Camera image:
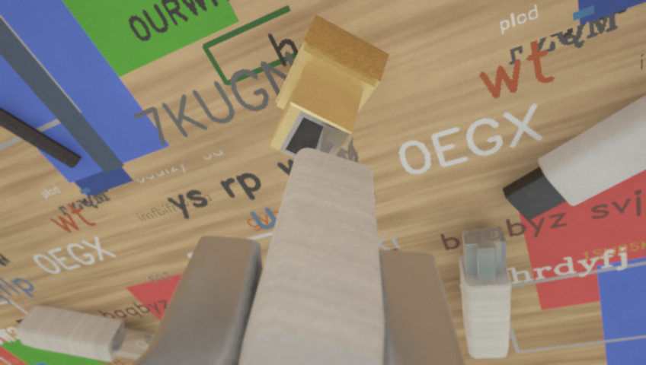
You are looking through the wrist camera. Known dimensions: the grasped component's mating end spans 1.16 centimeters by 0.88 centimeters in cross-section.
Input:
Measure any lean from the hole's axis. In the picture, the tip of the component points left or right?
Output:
left
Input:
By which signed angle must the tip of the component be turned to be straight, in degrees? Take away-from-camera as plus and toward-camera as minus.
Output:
-21°
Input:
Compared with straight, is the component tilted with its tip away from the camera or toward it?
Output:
It's tilted with its tip away from the camera.
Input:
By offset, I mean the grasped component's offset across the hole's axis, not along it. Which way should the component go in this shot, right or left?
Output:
It should go left.
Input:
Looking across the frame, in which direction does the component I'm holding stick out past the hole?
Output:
To the right.
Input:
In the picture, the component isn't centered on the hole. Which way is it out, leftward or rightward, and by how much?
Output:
Rightward, 5.6 mm
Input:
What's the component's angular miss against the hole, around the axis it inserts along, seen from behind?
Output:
9 degrees counterclockwise
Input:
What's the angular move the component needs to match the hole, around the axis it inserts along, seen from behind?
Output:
9 degrees clockwise
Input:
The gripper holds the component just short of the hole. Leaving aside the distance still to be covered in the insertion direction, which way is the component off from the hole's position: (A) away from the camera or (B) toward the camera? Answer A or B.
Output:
B
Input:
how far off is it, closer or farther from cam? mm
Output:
closer, 1.3 mm
